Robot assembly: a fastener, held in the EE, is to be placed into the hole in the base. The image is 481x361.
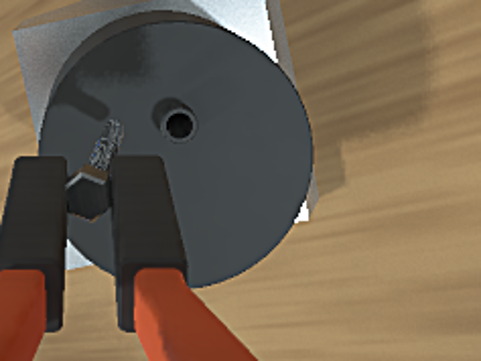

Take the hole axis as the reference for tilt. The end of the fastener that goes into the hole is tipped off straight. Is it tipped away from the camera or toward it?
away
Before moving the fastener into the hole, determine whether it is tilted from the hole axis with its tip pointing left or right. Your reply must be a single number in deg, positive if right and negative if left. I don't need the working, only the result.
9
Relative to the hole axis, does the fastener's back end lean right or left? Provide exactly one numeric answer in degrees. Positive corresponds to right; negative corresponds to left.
-9
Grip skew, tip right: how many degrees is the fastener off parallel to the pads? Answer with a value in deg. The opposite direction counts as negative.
10
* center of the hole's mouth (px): (179, 125)
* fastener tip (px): (114, 129)
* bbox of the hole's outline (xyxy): [166, 112, 192, 138]
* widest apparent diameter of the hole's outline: 27 px
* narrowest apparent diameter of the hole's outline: 26 px
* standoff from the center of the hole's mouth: 2.3 mm
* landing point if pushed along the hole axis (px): (114, 126)
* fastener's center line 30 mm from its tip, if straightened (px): (122, 180)
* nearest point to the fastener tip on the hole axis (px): (181, 128)
